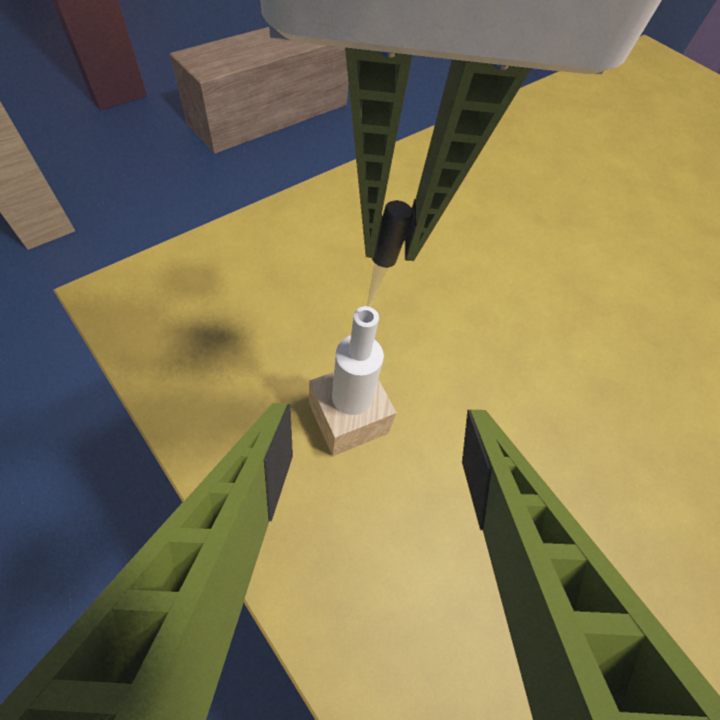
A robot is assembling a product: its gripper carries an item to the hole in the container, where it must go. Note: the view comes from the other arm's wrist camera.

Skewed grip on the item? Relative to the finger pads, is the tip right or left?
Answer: Left

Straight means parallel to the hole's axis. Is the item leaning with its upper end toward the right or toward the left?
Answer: Its upper end is leaning toward the right.

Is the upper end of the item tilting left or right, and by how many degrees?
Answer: Right, 5 degrees

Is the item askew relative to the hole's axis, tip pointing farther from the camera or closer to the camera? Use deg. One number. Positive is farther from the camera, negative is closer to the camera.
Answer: -1

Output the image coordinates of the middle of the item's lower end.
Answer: (368, 305)

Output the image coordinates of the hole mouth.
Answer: (366, 316)

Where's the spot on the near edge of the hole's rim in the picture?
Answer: (365, 322)

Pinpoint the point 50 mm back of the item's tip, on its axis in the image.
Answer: (386, 249)

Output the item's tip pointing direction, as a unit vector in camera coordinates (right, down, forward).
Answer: [-0.18, 0.51, 0.84]

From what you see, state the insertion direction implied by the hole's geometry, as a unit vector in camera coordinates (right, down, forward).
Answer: [-0.09, 0.51, 0.85]

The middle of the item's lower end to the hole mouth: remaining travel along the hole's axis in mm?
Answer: 11.7 mm

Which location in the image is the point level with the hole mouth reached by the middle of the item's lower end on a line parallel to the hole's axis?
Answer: (366, 316)
